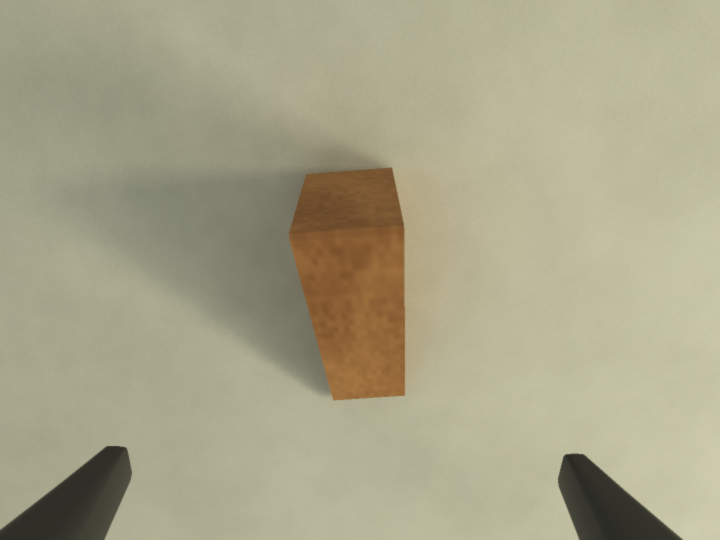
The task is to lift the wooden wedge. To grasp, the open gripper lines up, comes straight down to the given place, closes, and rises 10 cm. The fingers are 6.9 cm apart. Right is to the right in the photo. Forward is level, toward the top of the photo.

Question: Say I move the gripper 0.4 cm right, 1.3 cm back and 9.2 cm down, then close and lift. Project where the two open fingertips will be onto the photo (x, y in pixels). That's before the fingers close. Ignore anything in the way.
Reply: [254, 277] and [471, 282]

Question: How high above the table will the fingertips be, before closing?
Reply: 1.2 cm

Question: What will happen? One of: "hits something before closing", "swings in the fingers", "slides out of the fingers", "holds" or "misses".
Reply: holds

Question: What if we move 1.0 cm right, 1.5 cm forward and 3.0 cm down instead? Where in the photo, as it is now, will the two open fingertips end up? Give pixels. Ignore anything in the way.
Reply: [222, 291] and [573, 298]
